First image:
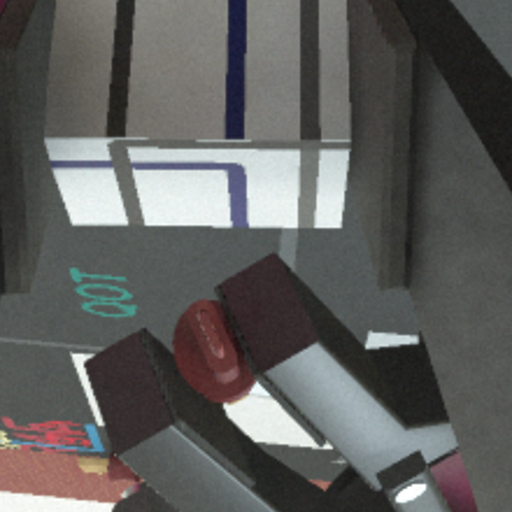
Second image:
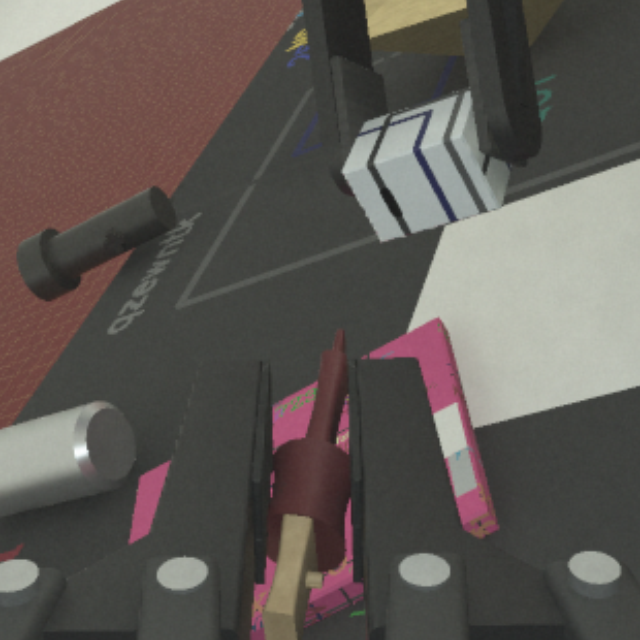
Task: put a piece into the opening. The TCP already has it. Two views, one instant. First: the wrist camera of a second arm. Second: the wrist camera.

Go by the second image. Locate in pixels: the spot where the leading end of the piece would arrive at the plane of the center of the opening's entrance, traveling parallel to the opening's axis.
(402, 177)
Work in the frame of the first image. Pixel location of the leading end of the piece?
(210, 331)
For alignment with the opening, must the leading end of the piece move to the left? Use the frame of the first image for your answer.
yes
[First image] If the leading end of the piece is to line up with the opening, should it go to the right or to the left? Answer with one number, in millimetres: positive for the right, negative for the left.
-3.0
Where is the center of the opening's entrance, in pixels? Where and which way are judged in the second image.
(391, 202)
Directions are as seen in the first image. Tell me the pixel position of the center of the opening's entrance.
(143, 140)
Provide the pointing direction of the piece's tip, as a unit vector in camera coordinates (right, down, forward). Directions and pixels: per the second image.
[0.17, -0.63, 0.76]
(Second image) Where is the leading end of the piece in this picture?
(341, 340)
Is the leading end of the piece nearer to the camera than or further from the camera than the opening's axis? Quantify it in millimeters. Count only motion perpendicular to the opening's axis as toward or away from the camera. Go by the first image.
4.3 mm nearer
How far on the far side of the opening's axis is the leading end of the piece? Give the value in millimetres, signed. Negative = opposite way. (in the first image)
-4.3
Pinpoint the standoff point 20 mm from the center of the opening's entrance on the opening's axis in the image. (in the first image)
(162, 231)
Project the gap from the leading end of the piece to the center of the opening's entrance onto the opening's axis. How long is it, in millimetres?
39.6 mm
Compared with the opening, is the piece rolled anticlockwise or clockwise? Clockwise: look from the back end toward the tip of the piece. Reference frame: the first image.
clockwise
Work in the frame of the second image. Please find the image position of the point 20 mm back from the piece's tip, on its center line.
(315, 471)
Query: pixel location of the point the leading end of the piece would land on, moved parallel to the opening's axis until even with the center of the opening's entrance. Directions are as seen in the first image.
(187, 181)
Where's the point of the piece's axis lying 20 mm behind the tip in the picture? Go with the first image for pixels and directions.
(216, 348)
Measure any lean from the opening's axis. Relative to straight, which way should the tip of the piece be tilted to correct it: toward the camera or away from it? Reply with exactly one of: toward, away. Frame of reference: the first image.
away
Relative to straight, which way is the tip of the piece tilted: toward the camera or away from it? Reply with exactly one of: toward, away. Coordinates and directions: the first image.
toward
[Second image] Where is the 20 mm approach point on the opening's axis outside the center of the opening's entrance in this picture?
(362, 278)
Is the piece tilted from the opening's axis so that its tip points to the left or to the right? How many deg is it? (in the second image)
7 deg left
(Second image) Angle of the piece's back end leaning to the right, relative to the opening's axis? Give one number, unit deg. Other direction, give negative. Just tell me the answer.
+7
